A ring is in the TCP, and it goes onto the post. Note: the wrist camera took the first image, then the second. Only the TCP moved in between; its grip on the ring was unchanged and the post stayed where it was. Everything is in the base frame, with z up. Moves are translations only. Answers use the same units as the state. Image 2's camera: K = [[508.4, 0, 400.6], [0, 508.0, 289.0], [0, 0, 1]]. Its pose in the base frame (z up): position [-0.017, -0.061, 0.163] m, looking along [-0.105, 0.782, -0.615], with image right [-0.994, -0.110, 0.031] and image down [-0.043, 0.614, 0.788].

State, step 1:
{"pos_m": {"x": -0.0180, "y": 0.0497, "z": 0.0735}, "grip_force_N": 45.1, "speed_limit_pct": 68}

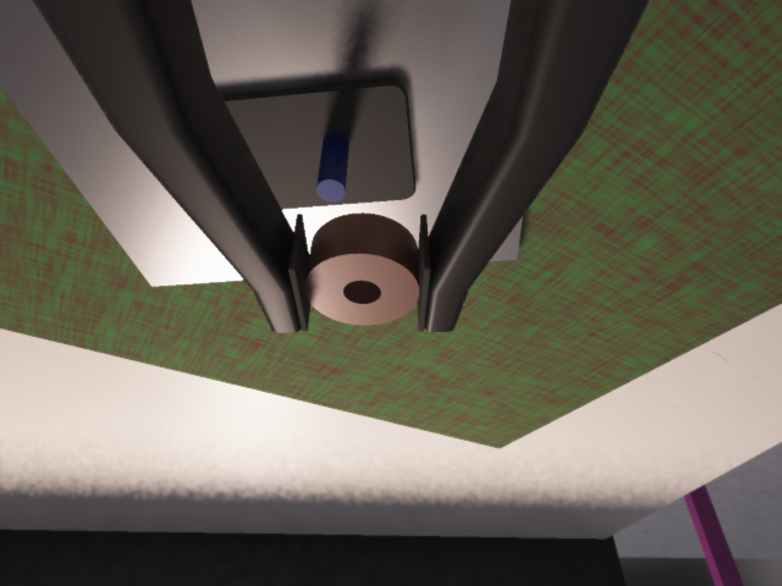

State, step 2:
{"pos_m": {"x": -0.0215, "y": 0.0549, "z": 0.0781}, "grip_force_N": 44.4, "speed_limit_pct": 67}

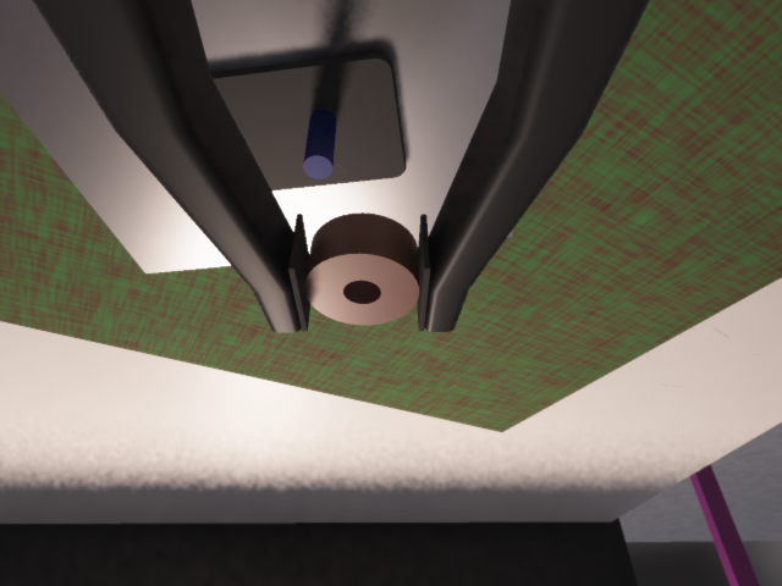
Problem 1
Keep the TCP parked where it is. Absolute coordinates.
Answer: {"x": -0.0215, "y": 0.0549, "z": 0.0781}
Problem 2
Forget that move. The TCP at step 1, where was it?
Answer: {"x": -0.0180, "y": 0.0497, "z": 0.0735}
